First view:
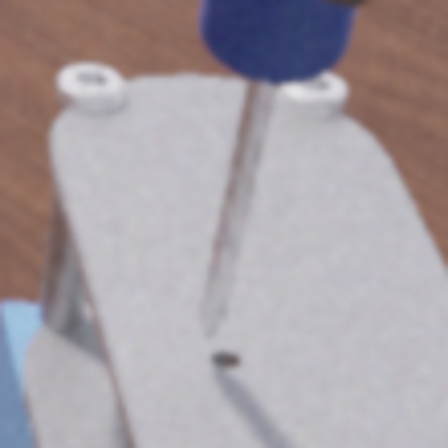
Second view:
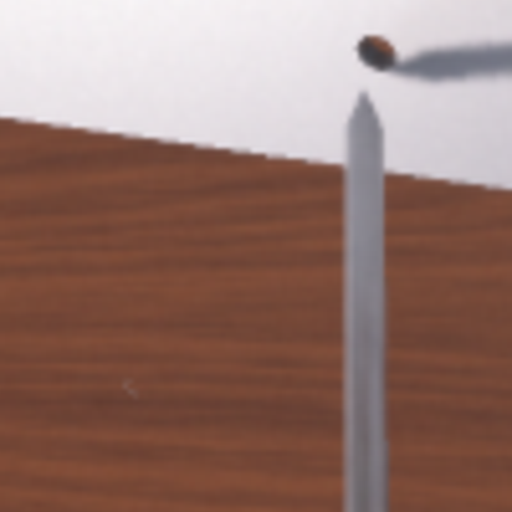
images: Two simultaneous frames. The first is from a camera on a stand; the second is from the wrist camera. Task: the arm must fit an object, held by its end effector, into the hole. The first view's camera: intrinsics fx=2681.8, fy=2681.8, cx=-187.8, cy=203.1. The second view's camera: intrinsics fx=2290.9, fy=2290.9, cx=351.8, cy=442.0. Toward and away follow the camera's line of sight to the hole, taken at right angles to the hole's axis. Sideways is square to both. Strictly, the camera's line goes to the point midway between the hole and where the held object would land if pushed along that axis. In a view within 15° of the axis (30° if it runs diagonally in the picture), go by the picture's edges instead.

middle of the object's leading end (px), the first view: [207, 339]
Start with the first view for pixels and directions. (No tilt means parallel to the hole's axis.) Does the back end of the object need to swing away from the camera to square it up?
Yes
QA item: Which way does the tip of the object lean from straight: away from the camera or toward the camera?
The tip leans 21.8° away from the camera.
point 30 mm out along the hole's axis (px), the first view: [277, 51]
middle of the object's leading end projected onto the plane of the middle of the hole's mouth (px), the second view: [374, 75]
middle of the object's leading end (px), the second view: [363, 92]
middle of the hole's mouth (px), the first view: [226, 359]
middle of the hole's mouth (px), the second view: [376, 53]
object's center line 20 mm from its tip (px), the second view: [365, 319]
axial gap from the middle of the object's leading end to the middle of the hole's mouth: 0.0018 m
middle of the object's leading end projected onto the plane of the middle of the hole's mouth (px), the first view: [204, 356]
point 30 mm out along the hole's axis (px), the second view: [178, 370]
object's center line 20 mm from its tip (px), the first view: [237, 196]
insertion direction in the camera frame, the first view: [-0.06, 0.86, 0.51]
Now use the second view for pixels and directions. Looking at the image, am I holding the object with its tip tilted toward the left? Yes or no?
Yes
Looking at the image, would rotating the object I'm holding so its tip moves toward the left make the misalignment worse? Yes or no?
Yes
